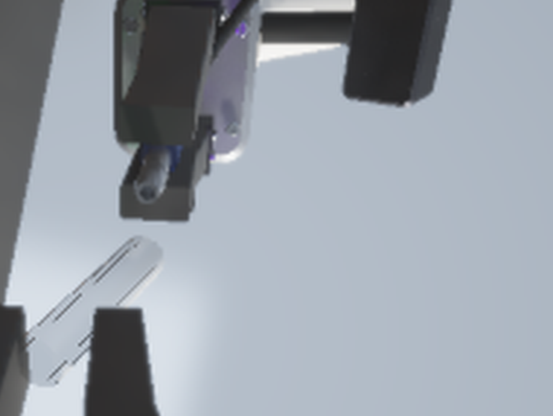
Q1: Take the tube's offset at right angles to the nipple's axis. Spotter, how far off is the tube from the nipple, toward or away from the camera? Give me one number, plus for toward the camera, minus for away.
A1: -13.6 mm
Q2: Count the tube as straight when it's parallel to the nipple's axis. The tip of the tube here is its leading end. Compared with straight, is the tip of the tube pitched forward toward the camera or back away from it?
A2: The tip is pitched forward toward the camera.
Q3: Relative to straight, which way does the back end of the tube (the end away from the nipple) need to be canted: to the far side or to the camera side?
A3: Camera side
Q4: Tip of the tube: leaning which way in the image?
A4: Right
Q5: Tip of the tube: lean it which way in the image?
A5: Left
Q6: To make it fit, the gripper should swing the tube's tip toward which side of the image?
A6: Left
